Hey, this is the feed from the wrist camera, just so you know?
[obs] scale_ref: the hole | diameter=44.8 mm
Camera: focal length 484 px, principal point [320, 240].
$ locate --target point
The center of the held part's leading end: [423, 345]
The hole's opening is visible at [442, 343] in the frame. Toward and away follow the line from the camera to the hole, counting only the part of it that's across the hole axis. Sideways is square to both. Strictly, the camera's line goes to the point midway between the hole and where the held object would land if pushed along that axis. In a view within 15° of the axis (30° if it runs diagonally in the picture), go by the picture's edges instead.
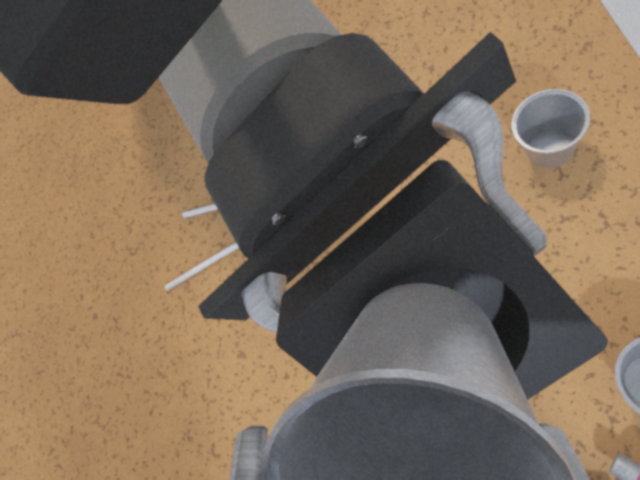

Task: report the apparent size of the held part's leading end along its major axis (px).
144 px
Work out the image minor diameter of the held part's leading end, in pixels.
117 px
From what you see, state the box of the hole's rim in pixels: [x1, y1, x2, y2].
[356, 268, 529, 408]
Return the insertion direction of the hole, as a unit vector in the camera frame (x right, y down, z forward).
[0.00, -0.42, 0.91]
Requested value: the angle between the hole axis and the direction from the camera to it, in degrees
39 deg
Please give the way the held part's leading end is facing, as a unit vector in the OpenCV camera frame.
[0.24, -0.38, 0.89]
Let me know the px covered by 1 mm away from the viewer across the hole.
3.1
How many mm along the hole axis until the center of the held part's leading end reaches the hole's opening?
6.3 mm
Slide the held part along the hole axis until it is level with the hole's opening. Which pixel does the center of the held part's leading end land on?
[418, 330]
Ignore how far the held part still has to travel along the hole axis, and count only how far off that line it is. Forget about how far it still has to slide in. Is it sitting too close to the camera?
Yes
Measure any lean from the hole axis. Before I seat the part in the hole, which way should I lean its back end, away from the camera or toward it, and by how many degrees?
Away from the camera, by 7 degrees.
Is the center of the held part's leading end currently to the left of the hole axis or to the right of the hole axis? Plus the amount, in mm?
Left, 4.7 mm
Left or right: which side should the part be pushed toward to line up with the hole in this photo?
right
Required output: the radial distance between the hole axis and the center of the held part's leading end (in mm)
7.8 mm
